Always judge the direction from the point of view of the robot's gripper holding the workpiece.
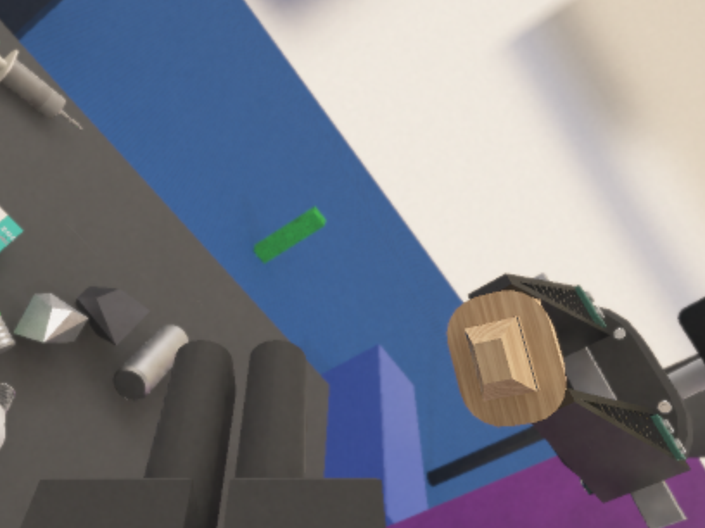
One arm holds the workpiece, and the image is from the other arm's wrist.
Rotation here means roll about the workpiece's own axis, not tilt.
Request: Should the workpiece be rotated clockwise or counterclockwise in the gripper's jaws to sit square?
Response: Clockwise
